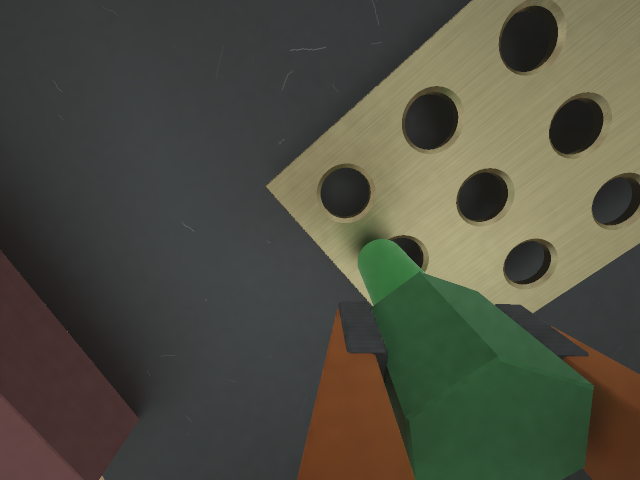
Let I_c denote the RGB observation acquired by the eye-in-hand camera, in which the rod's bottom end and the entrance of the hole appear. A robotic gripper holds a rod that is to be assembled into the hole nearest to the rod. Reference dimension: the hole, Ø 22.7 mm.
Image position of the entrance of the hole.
(401, 261)
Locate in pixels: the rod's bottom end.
(380, 261)
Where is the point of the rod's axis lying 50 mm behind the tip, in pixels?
(422, 325)
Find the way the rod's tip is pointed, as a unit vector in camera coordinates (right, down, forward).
[-0.03, -0.28, 0.96]
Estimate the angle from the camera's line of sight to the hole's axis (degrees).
26.5°
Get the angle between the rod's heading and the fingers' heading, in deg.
0.3°
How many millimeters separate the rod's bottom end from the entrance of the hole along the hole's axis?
9 mm
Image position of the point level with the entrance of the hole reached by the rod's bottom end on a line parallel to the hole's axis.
(376, 254)
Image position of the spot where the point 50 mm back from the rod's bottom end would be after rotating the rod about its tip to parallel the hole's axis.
(421, 325)
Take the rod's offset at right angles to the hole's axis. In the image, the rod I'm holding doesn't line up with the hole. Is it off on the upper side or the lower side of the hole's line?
upper
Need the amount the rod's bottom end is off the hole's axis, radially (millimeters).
13 mm
